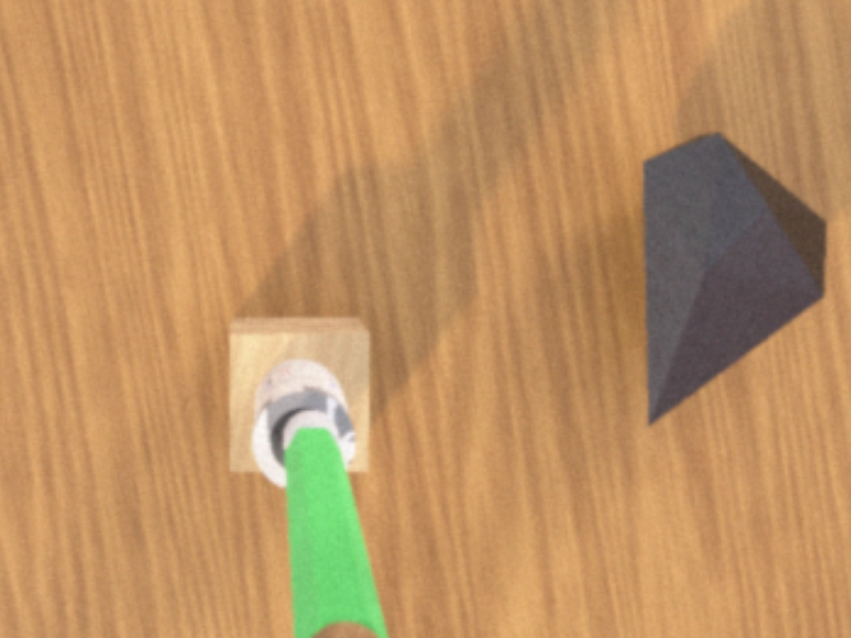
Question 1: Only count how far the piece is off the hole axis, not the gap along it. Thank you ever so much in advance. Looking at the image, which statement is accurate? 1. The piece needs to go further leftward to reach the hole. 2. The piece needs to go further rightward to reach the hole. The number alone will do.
1
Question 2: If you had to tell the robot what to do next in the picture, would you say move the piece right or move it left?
I'd say move it left.
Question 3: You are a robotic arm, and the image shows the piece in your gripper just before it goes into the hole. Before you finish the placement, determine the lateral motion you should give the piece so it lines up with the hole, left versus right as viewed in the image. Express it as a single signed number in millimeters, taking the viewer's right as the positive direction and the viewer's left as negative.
-1.0 mm
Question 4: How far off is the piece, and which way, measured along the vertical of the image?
0.9 mm toward the top
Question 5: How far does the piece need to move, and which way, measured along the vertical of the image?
0.9 mm toward the bottom
